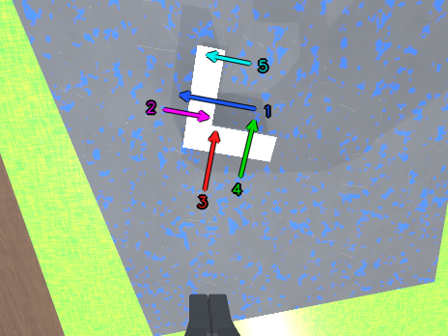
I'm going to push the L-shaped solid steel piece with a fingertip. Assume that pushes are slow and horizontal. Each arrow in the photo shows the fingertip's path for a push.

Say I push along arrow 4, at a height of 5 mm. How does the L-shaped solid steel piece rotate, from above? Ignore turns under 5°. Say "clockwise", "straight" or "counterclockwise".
counterclockwise
